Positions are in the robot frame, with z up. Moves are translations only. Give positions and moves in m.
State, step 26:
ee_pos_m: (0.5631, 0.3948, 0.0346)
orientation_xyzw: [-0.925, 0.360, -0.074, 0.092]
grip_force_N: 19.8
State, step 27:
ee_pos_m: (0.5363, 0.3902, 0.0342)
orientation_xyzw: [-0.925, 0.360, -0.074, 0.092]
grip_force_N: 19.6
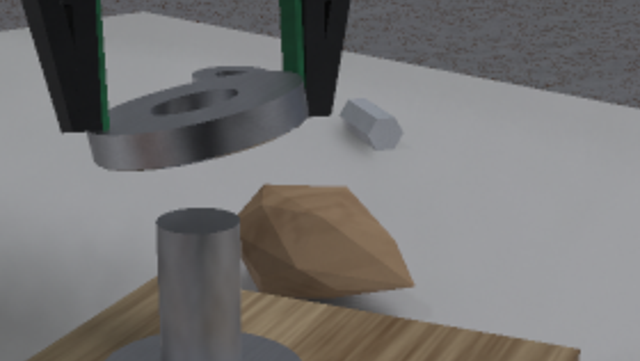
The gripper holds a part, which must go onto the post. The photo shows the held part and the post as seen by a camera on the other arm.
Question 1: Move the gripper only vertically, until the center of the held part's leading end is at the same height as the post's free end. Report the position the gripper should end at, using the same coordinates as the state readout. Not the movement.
(0.5363, 0.3902, 0.0223)

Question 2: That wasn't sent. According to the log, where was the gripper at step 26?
(0.5631, 0.3948, 0.0346)
